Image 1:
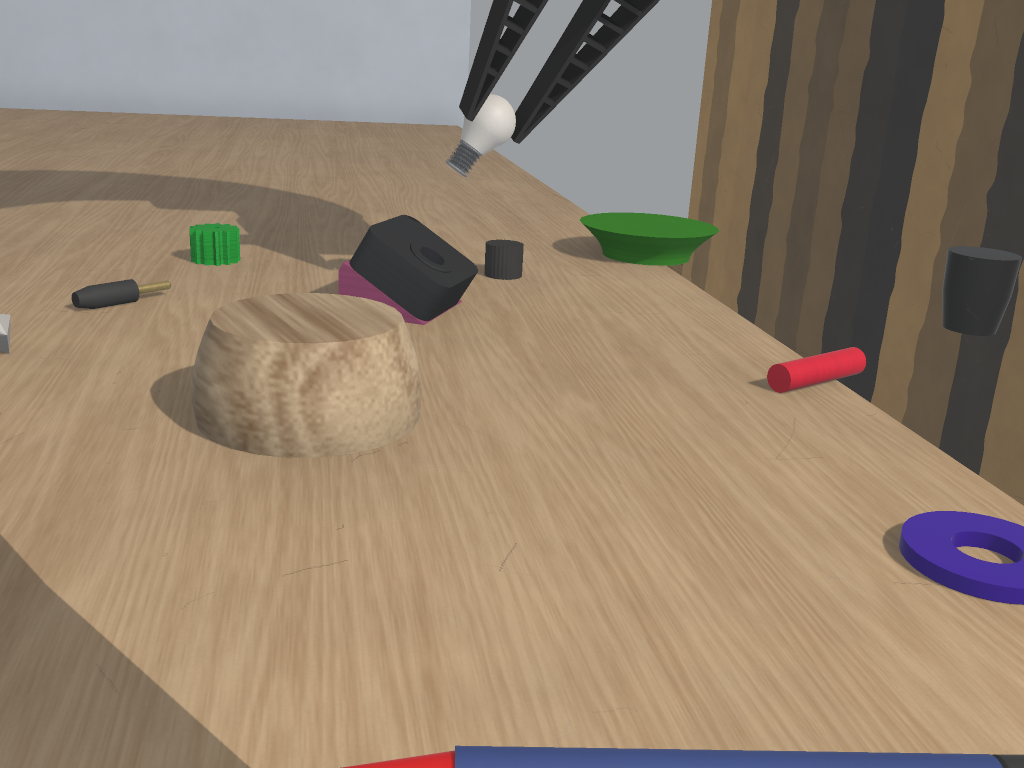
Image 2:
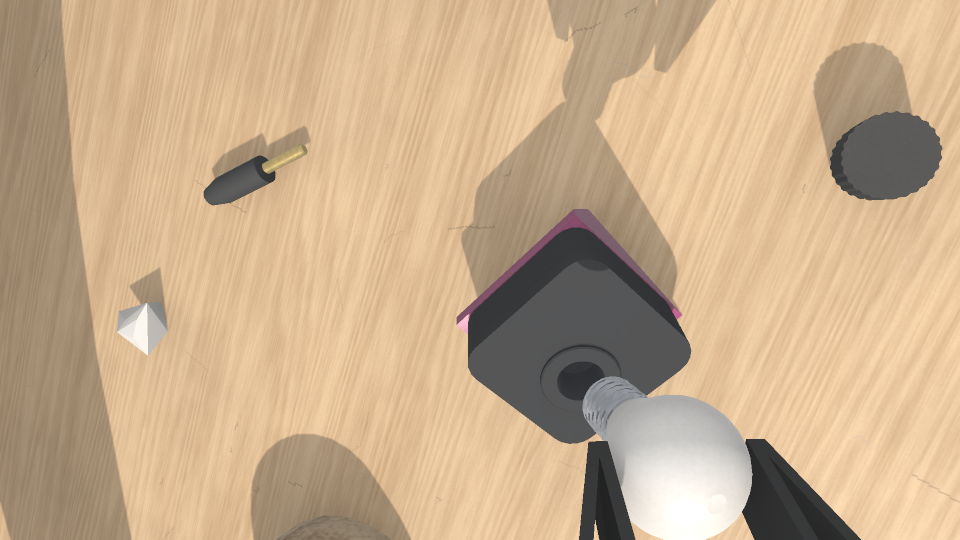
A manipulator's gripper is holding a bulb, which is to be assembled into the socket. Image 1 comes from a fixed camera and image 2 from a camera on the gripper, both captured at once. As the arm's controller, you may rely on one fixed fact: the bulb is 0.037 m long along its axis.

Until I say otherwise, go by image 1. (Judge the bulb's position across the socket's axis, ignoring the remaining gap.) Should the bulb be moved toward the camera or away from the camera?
toward the camera
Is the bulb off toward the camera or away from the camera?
away from the camera
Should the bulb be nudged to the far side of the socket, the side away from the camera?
No
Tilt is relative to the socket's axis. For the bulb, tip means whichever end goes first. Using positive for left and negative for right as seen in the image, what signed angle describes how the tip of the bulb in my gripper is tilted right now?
3°
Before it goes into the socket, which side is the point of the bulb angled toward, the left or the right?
It's angled toward the left.
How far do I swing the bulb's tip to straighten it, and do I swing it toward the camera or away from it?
20°, away from the camera
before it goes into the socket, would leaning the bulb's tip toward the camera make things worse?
yes
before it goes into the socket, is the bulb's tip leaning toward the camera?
yes
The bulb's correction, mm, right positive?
11 mm
